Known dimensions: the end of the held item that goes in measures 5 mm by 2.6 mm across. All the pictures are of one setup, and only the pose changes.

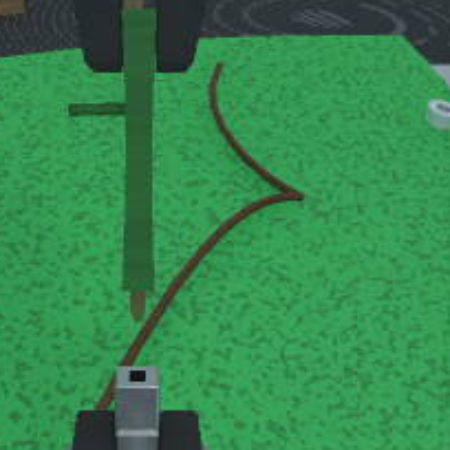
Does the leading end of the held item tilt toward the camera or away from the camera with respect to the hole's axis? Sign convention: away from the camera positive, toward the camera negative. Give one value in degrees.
0

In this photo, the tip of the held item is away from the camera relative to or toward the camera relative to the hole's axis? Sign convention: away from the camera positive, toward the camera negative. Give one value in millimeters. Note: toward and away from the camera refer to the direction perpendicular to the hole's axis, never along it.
0.0

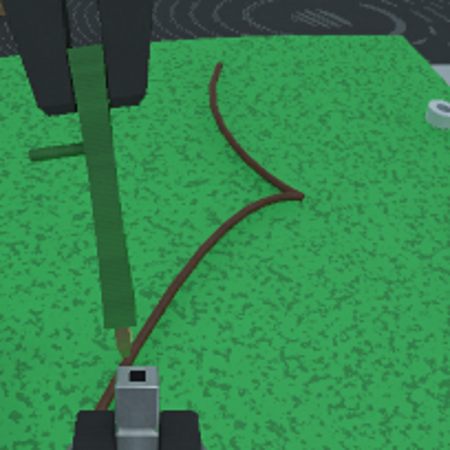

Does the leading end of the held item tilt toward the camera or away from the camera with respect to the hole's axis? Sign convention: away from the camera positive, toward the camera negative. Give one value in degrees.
0

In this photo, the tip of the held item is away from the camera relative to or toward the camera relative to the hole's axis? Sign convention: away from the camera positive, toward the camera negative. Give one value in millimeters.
-2.3

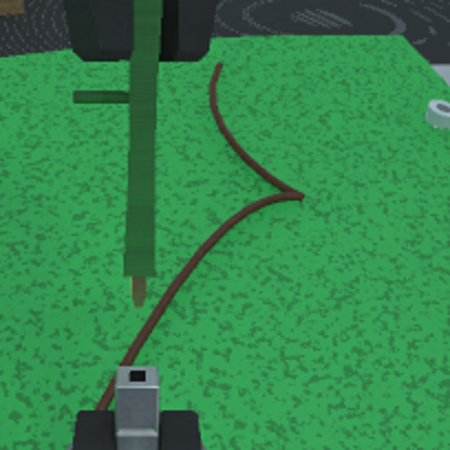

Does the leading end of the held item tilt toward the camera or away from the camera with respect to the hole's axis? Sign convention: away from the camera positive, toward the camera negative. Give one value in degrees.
0

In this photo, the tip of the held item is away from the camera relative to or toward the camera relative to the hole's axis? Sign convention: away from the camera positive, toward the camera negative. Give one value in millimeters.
2.1

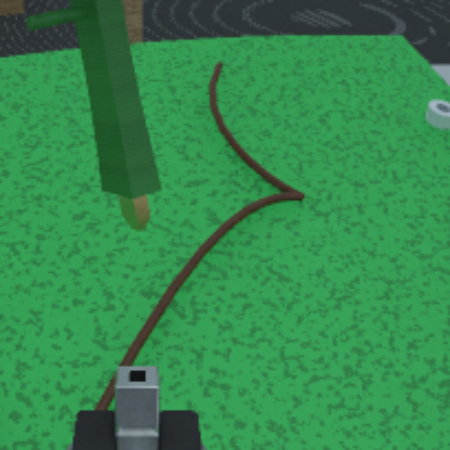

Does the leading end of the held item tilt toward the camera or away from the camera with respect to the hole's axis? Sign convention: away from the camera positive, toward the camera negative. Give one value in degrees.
6

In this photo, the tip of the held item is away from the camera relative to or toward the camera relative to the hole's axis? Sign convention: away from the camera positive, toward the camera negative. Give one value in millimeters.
-3.7

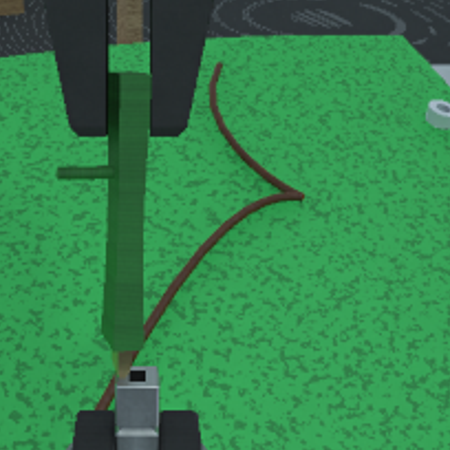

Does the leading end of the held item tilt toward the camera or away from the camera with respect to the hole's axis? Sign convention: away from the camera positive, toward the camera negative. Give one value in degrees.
2

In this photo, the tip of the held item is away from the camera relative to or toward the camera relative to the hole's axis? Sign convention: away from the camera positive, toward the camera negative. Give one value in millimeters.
-0.6

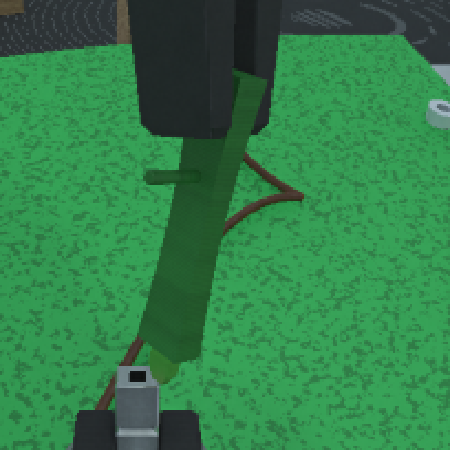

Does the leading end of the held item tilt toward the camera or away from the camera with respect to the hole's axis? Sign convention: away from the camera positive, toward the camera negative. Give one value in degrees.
8

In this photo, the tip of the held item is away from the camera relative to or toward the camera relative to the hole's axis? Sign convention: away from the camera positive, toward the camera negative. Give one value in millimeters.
-7.9

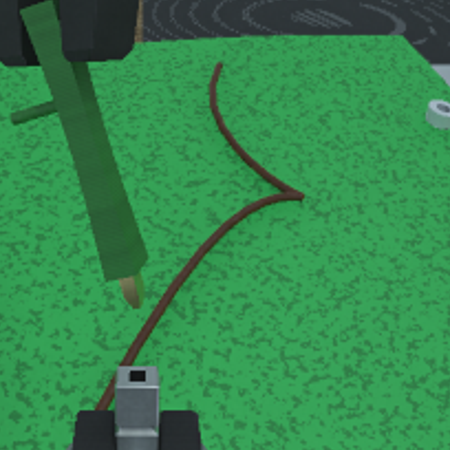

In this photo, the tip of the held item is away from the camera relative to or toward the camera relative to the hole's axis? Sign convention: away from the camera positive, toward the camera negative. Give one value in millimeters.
-2.3

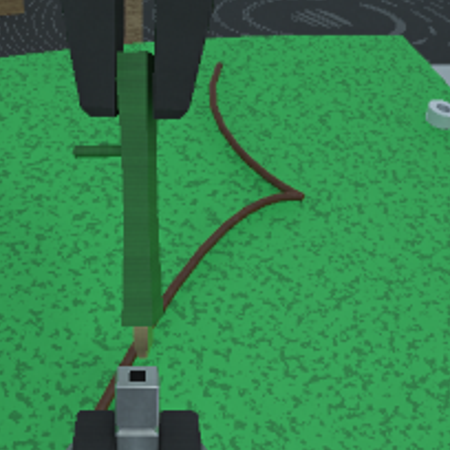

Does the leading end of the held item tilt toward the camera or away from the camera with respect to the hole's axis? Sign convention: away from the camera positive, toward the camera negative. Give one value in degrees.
-6

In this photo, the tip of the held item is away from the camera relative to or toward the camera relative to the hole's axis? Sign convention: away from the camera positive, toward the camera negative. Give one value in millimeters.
0.0
